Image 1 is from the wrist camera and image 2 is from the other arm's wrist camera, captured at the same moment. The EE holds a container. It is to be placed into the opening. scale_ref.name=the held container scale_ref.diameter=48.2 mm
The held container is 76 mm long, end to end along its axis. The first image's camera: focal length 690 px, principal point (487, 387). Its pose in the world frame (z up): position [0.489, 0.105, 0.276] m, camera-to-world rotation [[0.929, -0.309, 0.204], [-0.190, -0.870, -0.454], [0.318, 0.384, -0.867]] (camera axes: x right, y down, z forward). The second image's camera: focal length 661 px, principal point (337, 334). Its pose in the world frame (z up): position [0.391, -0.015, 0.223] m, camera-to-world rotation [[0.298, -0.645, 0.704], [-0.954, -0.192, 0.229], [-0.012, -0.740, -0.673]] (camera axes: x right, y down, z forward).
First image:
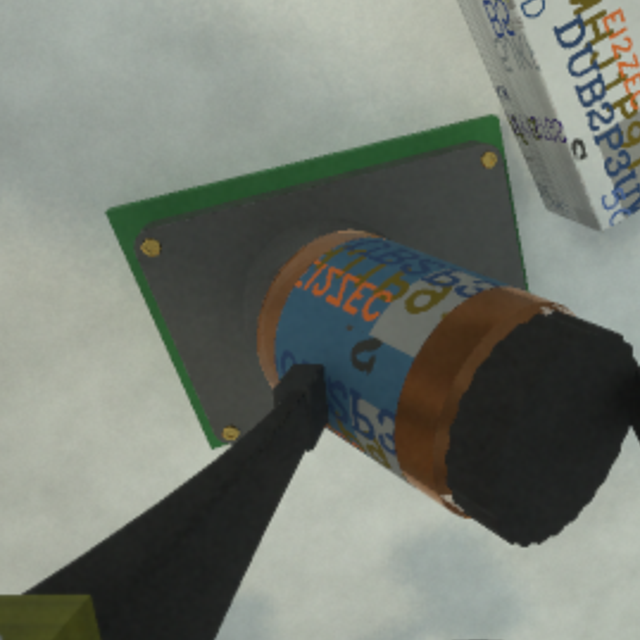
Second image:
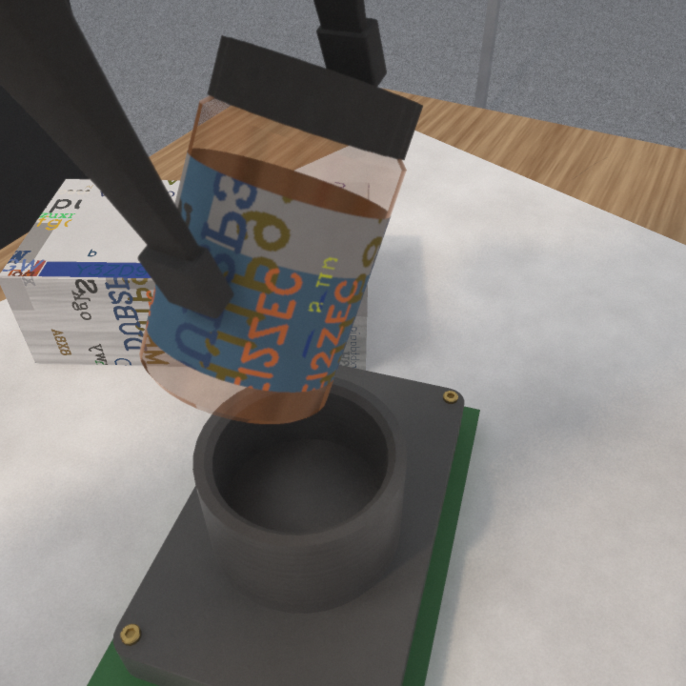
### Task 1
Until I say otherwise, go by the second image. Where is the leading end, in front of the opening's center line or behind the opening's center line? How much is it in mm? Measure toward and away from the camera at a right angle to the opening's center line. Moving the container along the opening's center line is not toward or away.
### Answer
4.5 mm behind
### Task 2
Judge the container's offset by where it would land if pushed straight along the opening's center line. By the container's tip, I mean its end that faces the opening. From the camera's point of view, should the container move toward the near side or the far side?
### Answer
Toward the near side.
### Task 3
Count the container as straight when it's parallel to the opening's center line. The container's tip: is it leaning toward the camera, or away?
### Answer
toward
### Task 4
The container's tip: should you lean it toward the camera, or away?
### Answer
away
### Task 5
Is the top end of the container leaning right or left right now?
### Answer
Right
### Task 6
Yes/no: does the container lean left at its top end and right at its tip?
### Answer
no
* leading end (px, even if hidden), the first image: (337, 321)
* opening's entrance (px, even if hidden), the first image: (349, 337)
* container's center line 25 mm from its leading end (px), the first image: (400, 353)
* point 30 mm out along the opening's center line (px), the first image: (365, 374)
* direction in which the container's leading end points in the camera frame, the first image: [-0.73, -0.37, 0.58]
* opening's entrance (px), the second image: (300, 449)
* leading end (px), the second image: (234, 377)
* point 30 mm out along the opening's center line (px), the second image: (294, 374)
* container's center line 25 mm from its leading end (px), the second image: (260, 287)
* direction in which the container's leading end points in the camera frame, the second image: [-0.31, 0.90, 0.32]
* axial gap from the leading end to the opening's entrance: 27.2 mm
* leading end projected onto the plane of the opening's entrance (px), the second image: (245, 444)
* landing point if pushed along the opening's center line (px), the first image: (325, 293)
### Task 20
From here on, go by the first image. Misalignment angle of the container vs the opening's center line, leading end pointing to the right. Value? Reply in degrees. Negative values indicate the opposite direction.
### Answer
-25
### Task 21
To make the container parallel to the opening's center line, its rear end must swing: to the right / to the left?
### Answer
left
